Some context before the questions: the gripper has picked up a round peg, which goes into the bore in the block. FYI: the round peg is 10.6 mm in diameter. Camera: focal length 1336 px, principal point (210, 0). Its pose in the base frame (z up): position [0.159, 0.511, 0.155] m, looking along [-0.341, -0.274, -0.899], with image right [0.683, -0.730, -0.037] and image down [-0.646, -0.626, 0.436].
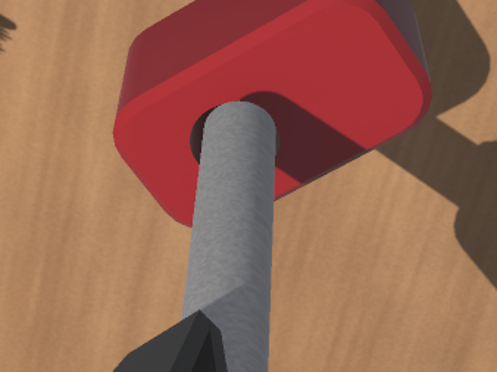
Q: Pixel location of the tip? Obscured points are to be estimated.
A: (240, 129)

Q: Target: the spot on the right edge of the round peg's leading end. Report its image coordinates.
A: (272, 131)

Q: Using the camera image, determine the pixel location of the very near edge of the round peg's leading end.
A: (241, 102)

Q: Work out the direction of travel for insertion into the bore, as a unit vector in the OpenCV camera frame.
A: [0.04, -0.44, 0.90]

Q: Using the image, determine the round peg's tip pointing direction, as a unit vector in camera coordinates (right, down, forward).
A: [0.06, -0.46, 0.88]

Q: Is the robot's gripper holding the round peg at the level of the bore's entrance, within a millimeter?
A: No

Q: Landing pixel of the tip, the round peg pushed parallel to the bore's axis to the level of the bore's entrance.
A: (240, 107)

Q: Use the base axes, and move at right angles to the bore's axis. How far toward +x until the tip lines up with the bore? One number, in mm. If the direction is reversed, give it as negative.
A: -5

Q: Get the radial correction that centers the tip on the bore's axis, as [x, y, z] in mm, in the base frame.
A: [-5.1, -3.6, 0.0]

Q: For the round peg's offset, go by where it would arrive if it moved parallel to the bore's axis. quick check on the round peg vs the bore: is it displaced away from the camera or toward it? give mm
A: toward the camera, 6 mm

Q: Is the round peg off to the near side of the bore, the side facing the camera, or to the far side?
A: near

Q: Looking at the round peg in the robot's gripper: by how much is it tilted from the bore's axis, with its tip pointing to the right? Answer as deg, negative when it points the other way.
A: 1

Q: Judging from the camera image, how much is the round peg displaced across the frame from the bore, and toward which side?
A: 1 mm toward the right

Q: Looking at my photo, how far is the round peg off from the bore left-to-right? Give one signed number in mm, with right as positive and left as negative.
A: +1 mm

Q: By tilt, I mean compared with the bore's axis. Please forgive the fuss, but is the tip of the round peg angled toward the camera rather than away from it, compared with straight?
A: Yes

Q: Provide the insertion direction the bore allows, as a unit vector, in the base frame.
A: [0.00, 0.00, -1.00]
